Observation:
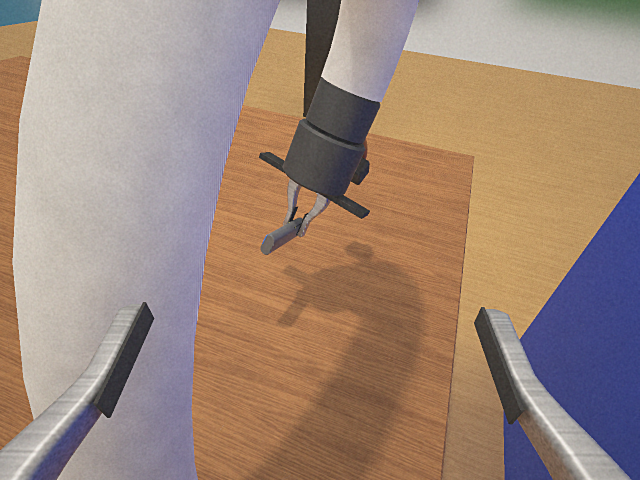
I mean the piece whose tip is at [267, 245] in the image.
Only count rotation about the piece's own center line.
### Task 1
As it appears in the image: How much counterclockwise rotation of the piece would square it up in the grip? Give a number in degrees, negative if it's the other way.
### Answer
8
